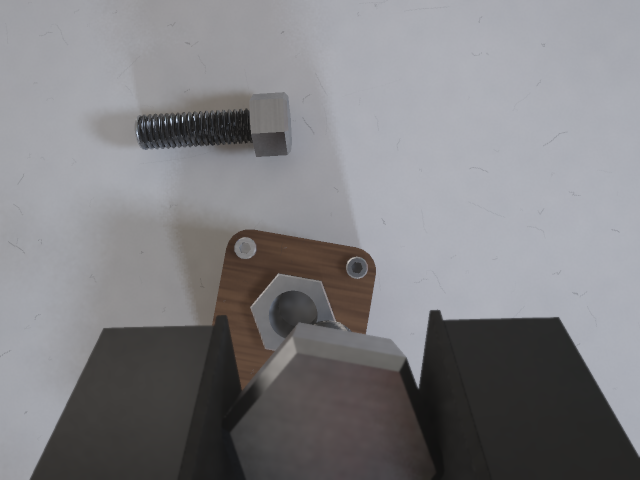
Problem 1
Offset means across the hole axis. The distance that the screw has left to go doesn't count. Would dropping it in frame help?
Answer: No

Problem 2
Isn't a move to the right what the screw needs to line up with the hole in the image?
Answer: No

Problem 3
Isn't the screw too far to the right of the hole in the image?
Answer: Yes

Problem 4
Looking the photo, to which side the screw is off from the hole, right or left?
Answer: Right
